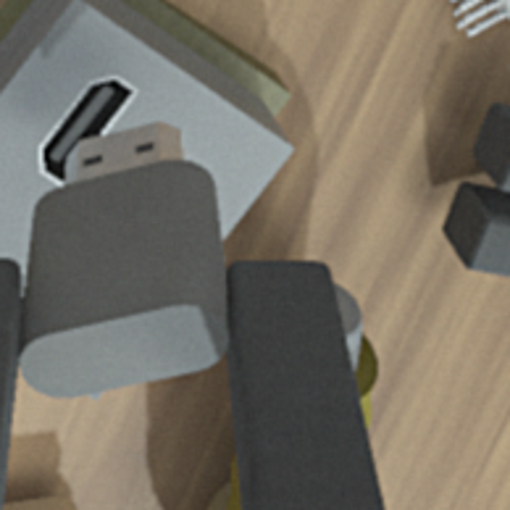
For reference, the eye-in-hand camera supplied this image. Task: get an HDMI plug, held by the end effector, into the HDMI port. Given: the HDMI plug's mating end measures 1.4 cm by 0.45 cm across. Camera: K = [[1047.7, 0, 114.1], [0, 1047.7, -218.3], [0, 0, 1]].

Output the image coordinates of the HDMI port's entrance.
[82, 126]

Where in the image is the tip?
[124, 144]

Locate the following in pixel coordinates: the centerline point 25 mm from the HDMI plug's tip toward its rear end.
[123, 321]

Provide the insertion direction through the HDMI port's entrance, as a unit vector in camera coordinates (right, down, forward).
[-0.15, -0.15, 0.98]

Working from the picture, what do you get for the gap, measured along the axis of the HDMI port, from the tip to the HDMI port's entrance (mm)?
6.1 mm

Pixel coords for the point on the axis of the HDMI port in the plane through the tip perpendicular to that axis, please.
[88, 151]

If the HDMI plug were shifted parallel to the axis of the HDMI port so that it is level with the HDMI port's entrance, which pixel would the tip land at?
[116, 120]

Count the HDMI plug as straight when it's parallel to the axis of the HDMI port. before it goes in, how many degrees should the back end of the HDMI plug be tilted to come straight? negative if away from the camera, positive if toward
+9.1°

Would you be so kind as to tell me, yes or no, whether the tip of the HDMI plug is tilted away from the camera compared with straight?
No

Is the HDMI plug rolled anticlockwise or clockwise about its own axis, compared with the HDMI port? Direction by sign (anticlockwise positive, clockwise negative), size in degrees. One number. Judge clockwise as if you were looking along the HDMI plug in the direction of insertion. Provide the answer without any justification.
-33.5

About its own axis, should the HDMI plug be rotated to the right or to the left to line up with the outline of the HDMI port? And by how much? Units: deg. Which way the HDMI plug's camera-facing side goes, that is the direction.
Left, 33.5 deg

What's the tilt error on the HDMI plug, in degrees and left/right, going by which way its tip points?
12.0° right

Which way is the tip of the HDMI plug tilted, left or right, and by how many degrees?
Right, 12.0 degrees
